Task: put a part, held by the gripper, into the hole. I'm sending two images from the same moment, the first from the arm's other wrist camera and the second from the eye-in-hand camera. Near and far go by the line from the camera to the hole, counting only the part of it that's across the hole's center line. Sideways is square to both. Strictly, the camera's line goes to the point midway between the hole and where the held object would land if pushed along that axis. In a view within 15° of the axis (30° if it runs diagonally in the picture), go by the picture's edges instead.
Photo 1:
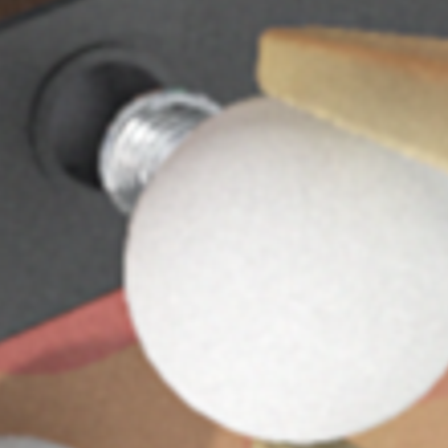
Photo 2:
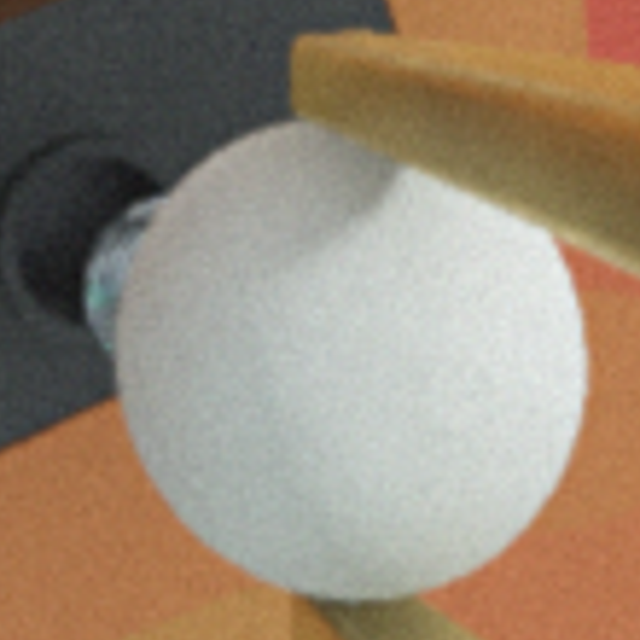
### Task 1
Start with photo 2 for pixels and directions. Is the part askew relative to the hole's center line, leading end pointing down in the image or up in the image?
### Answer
down
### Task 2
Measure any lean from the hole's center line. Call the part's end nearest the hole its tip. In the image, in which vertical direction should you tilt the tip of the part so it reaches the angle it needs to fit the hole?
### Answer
Up
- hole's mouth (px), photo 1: (112, 126)
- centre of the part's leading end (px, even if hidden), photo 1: (163, 152)
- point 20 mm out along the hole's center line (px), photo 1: (170, 157)
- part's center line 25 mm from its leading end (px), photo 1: (248, 222)
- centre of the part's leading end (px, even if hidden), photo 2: (163, 285)
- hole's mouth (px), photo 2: (97, 241)
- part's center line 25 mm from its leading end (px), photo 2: (274, 325)
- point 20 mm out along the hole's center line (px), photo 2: (170, 289)
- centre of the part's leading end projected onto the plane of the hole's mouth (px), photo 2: (97, 242)
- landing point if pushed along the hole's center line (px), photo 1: (112, 125)
